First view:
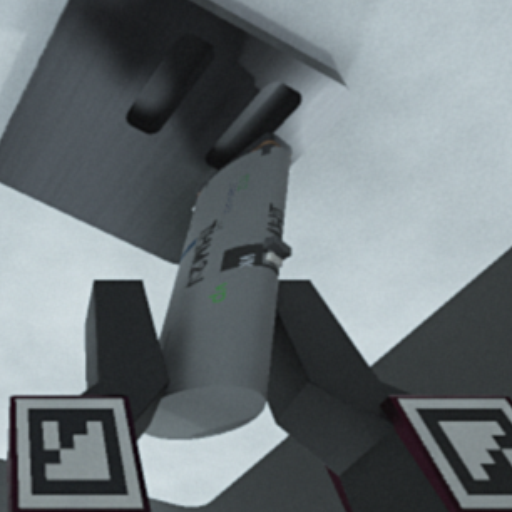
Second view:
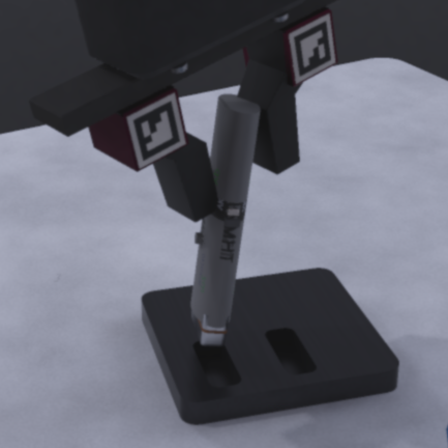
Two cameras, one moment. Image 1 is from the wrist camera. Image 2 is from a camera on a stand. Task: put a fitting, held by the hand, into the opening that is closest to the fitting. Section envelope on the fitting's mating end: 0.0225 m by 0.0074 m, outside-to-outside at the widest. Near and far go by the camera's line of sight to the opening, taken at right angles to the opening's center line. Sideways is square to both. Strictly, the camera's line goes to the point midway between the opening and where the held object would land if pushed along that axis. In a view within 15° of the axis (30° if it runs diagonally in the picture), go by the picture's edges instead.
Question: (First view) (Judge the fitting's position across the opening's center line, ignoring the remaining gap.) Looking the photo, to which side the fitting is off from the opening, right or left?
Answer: Left

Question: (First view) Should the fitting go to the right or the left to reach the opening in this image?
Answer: The right

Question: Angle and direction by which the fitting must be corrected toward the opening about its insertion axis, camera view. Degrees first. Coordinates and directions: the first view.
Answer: 7° counterclockwise

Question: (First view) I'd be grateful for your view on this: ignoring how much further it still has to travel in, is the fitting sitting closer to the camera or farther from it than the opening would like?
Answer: farther

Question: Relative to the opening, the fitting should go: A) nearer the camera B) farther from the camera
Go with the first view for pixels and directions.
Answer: A

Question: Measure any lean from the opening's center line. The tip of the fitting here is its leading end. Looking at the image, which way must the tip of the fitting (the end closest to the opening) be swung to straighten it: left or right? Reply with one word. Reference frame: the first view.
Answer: left

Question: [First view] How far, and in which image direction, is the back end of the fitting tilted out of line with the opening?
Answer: 12° to the left

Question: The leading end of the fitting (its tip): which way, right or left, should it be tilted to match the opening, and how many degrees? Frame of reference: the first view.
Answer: Left, 12°

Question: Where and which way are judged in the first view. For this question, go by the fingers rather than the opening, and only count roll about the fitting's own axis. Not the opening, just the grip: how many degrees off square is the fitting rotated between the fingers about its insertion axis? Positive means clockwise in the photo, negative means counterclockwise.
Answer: 28°

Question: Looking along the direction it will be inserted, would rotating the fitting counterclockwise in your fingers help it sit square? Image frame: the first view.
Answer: Yes
